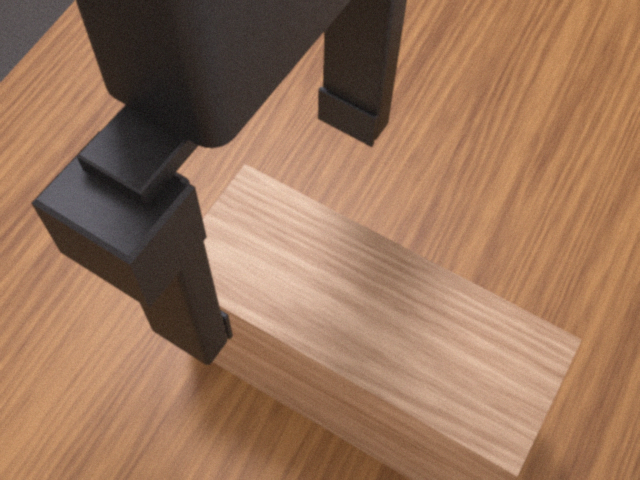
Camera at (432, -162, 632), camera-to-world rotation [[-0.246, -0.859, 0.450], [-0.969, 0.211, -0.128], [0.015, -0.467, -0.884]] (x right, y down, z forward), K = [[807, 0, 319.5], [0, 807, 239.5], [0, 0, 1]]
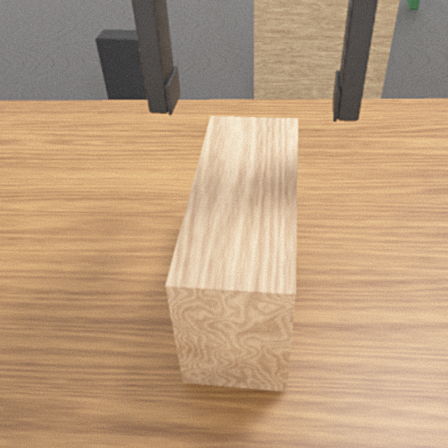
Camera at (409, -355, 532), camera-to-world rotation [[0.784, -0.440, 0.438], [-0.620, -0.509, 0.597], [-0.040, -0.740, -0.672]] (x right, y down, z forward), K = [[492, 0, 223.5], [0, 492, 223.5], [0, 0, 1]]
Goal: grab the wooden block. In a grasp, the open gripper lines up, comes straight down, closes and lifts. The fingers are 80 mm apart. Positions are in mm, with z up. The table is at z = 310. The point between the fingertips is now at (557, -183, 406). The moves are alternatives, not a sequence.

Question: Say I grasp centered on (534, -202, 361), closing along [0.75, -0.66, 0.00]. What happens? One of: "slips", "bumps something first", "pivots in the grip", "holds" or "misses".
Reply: holds

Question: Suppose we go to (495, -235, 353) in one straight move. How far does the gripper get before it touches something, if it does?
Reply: All the way

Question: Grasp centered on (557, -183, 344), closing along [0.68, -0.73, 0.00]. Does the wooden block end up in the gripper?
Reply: Yes

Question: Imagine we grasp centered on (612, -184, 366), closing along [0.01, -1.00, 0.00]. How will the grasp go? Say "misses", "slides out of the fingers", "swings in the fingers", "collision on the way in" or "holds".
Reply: misses

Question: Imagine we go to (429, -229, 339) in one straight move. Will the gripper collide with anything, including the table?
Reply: Yes

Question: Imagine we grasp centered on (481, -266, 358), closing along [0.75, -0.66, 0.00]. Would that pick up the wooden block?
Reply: No

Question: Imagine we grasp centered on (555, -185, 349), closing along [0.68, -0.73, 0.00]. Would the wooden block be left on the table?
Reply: No

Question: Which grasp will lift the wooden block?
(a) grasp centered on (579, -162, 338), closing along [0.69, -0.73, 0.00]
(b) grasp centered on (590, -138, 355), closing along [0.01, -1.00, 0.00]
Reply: (a)

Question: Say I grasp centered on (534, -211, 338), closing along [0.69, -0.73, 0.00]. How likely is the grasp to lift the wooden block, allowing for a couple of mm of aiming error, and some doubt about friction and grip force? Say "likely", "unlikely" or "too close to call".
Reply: likely

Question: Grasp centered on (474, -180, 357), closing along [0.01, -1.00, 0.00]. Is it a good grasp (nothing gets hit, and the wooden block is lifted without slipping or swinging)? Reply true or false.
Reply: false
